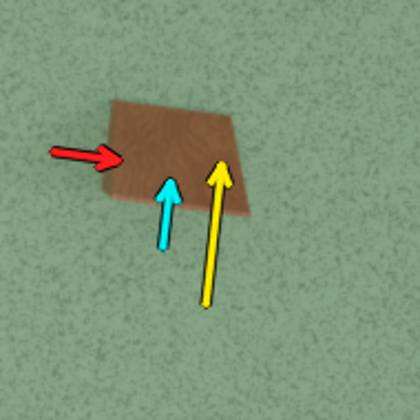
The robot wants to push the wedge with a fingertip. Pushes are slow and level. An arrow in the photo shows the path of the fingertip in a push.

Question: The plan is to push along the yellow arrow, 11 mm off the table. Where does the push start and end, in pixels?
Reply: From [206, 304] to [221, 165]

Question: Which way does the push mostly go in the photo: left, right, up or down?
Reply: up

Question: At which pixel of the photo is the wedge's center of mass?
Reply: [170, 167]

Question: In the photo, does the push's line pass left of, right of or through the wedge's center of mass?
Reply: Right of it

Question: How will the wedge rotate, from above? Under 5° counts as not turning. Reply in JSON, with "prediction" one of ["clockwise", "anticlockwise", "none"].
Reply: {"prediction": "anticlockwise"}
